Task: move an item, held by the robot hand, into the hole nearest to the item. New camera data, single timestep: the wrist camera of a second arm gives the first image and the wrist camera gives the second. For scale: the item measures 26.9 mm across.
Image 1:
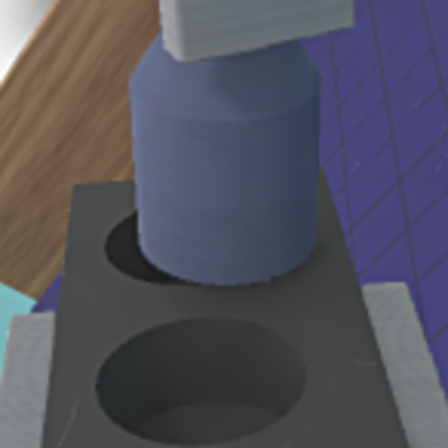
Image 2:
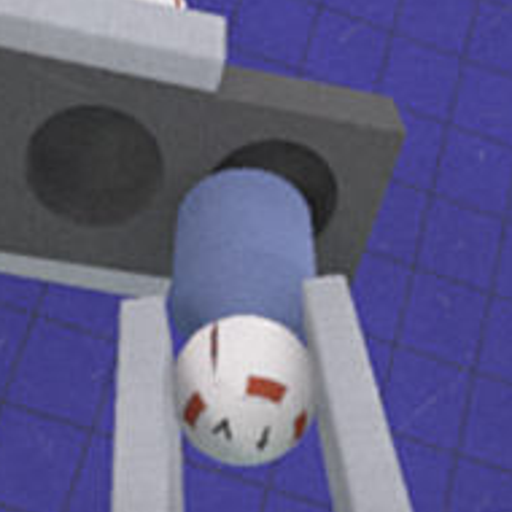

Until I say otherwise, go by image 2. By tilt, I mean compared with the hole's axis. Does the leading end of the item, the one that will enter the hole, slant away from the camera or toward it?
toward

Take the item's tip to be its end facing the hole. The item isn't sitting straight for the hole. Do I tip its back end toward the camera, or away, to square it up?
Toward

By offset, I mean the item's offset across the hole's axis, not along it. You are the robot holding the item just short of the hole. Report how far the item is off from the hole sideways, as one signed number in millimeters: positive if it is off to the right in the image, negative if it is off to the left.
-6 mm

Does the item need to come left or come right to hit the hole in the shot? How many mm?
Right, 6 mm

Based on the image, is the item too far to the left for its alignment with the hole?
Yes

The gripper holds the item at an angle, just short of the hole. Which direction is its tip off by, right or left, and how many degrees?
Right, 3 degrees

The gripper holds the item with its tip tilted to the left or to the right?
The tip is tilted to the right.

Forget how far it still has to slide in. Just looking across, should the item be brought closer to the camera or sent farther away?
closer

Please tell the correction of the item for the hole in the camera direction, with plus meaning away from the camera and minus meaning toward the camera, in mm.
-4 mm

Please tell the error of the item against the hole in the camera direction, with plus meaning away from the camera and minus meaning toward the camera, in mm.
+4 mm
